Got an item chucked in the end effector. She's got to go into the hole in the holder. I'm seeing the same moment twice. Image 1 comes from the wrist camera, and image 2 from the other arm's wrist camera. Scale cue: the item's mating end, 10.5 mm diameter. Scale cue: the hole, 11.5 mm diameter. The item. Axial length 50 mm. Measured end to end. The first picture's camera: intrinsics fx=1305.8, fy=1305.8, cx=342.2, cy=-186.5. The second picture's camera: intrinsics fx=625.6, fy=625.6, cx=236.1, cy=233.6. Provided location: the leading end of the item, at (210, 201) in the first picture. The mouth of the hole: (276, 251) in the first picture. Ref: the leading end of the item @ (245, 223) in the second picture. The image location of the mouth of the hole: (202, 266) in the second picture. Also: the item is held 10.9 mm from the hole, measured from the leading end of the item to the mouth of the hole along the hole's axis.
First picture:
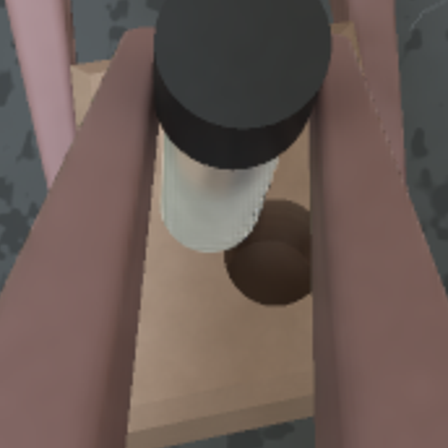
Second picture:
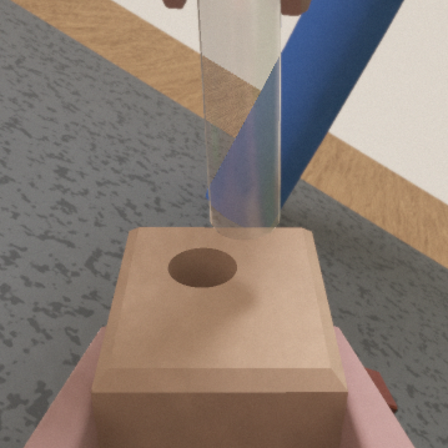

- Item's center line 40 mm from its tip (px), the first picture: (235, 82)
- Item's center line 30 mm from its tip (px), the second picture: (239, 18)
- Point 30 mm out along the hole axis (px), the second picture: (200, 91)
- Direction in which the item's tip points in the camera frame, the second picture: [0.03, 0.85, 0.52]
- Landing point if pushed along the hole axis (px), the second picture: (243, 281)
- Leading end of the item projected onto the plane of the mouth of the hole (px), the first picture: (210, 225)
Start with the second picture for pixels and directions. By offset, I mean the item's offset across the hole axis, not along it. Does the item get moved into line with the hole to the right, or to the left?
left
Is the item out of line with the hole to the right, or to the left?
right
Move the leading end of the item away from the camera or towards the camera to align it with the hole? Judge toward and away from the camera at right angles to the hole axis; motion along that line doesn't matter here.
Away
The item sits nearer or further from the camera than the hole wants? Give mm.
Nearer, 4.0 mm.
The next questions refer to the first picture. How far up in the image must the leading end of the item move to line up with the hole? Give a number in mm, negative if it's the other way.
-2.7
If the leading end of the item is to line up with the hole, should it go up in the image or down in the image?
Down
